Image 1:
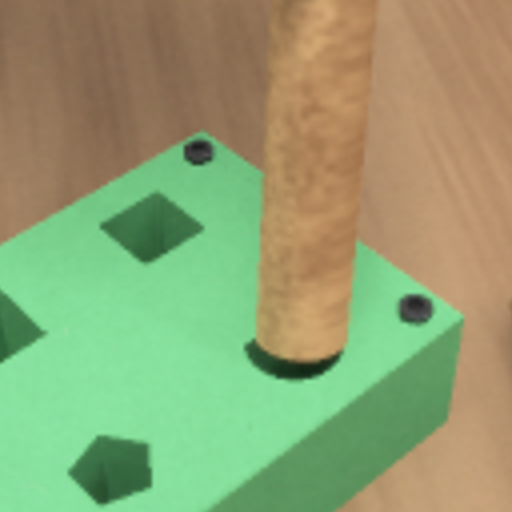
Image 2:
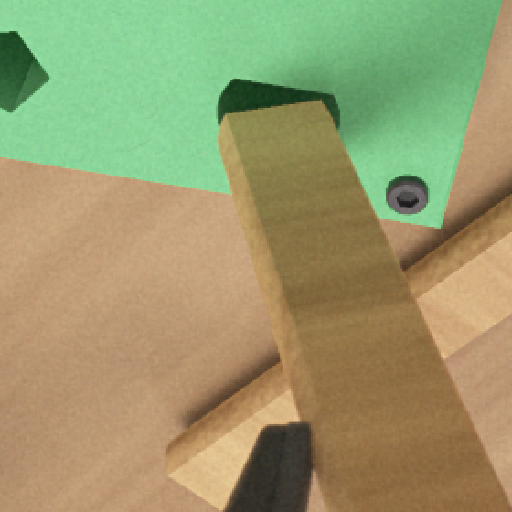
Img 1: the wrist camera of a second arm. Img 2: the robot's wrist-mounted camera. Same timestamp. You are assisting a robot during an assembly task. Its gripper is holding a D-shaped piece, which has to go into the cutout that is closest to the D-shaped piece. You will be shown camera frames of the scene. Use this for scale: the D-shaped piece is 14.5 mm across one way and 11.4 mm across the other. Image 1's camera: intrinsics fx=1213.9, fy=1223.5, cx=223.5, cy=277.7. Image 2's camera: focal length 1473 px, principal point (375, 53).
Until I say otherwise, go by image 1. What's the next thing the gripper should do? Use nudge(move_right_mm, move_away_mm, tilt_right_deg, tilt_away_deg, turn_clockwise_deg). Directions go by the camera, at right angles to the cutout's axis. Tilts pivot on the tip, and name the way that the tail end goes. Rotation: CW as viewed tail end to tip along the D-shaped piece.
nudge(-0.9, 0.9, -2, -17, 12)
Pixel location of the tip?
(299, 337)
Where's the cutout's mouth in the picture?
(293, 341)
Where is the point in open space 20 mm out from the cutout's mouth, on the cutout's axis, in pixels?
(295, 247)
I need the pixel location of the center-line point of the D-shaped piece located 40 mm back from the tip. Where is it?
(316, 83)
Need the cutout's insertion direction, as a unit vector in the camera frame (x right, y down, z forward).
[0.03, 0.70, 0.71]
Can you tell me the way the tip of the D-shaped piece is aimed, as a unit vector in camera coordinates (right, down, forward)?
[-0.03, 0.88, 0.48]
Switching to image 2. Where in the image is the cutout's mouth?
(278, 116)
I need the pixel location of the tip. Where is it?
(275, 134)
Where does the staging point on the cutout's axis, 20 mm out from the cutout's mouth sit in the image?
(263, 218)
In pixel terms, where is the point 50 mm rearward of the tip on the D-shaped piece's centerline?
(367, 379)
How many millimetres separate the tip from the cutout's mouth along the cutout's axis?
2.1 mm
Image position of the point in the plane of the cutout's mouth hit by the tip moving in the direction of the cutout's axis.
(276, 124)
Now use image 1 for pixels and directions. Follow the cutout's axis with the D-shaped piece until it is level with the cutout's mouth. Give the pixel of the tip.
(299, 346)
